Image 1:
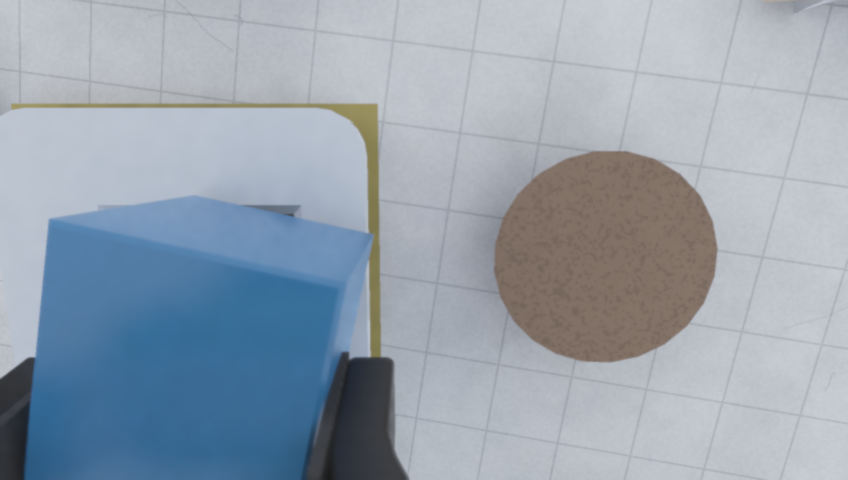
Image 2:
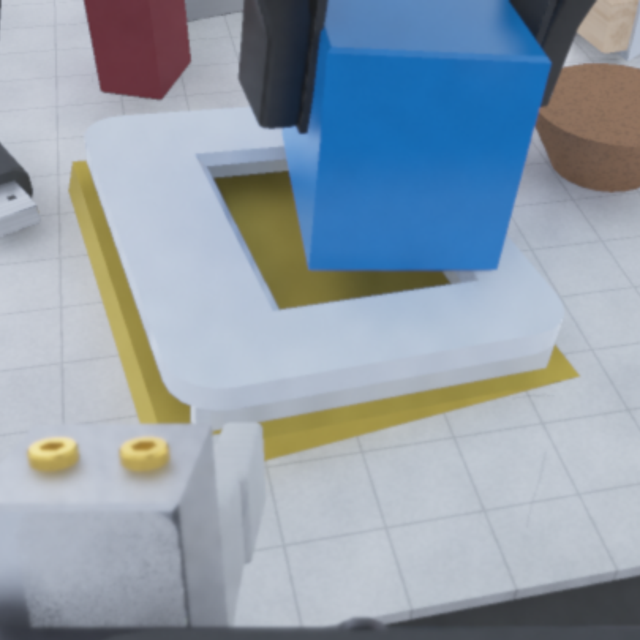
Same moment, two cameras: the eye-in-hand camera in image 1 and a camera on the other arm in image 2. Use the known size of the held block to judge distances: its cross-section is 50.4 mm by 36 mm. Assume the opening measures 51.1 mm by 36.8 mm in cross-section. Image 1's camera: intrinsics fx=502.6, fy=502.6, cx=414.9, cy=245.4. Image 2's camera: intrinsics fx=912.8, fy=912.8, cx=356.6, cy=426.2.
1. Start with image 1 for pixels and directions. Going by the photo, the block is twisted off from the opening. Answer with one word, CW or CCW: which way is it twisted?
CW

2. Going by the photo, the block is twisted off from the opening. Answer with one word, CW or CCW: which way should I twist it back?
CCW

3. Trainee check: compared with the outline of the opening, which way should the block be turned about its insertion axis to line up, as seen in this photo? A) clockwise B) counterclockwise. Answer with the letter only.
B

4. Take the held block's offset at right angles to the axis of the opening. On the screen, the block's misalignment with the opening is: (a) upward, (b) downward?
(a) upward

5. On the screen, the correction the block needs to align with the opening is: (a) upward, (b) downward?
(b) downward

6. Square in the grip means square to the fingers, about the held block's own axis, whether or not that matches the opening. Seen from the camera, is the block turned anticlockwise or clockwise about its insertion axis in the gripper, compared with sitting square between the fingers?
Clockwise

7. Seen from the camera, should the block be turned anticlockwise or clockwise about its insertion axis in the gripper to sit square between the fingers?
Anticlockwise

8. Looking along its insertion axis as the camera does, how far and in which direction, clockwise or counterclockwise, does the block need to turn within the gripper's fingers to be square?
It needs to turn 12° counterclockwise in the fingers.

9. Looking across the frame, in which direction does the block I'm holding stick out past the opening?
To the right.
